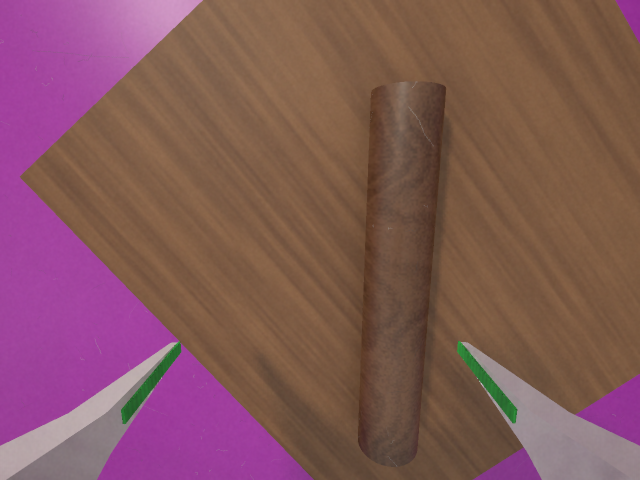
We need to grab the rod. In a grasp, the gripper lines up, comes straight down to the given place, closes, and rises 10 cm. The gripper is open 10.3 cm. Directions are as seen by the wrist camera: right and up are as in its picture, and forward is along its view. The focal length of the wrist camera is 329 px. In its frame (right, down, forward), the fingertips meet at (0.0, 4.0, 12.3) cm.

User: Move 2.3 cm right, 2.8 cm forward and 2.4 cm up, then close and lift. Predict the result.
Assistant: It's held firmly, and lifts cleanly.

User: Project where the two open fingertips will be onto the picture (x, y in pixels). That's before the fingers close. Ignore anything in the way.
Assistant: (257, 273) and (481, 273)

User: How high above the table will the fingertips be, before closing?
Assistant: 1.5 cm
